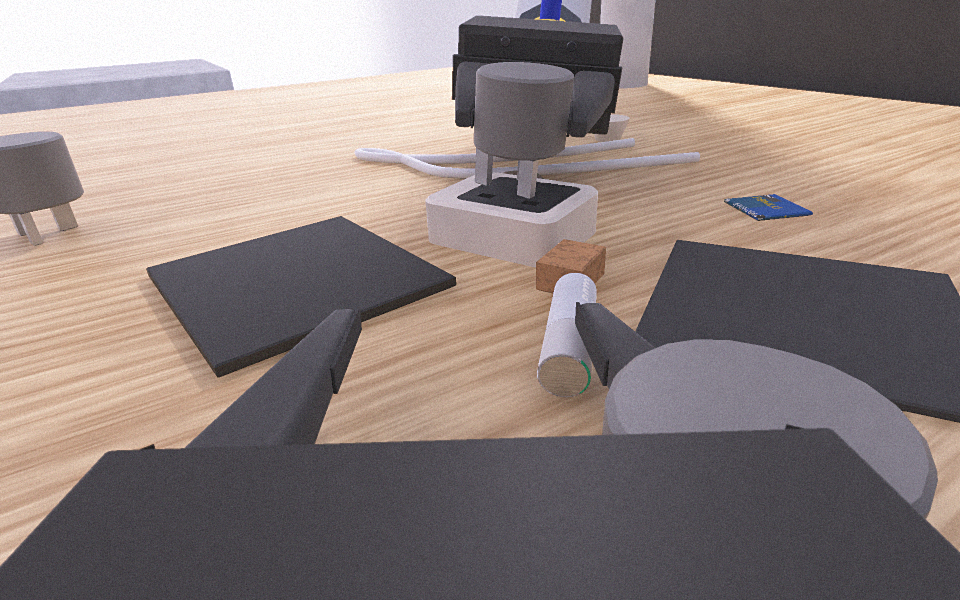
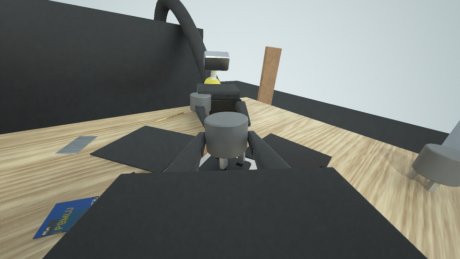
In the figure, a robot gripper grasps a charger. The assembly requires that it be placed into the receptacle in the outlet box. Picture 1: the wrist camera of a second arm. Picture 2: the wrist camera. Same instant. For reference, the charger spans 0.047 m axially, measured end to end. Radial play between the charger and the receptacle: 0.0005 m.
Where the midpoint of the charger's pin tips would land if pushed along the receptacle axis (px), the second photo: (227, 166)
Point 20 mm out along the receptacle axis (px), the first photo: (518, 147)
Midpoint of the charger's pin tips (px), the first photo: (516, 184)
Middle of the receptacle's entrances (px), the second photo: (225, 166)

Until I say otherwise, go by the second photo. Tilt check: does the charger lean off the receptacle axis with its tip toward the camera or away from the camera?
Toward
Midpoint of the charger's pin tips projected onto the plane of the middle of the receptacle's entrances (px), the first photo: (516, 193)
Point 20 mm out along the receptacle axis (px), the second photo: (227, 149)
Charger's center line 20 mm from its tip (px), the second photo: (226, 144)

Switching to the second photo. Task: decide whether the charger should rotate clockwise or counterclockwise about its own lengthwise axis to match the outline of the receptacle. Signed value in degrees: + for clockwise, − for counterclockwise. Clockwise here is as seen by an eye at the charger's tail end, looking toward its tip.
-3

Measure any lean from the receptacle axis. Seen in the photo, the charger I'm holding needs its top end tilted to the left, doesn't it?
No

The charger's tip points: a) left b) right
b
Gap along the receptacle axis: 4.1 mm
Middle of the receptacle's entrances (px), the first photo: (519, 193)
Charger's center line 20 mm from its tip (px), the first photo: (519, 138)
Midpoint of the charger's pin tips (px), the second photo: (227, 163)

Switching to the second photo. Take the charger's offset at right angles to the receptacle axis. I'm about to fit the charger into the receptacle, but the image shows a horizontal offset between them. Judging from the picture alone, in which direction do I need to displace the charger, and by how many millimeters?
Left, 1.3 mm.

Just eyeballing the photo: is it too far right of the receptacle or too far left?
It's too far right.
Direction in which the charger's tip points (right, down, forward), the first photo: [-0.05, 0.85, 0.53]
